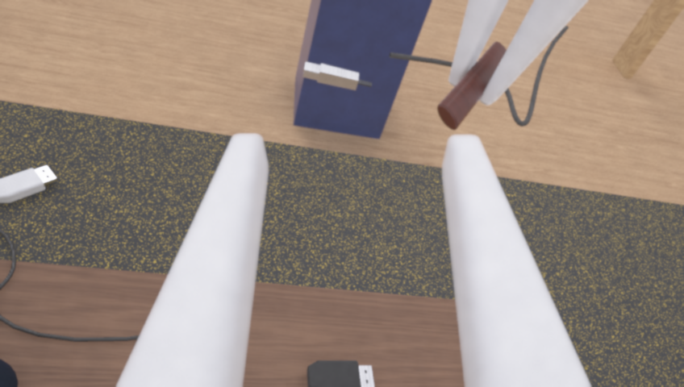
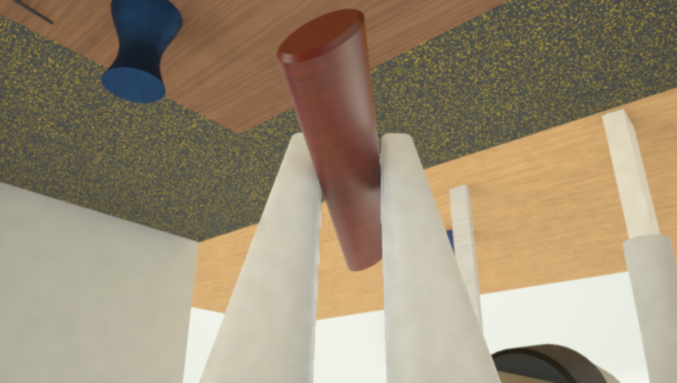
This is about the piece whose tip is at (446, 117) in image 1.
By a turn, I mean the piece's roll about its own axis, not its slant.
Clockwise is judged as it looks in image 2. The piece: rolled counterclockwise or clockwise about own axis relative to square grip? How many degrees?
32° counterclockwise
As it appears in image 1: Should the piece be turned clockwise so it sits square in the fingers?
no
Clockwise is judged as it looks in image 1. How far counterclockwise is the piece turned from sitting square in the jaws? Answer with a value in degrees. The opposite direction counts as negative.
-32
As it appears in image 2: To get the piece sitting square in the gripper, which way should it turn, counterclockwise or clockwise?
clockwise
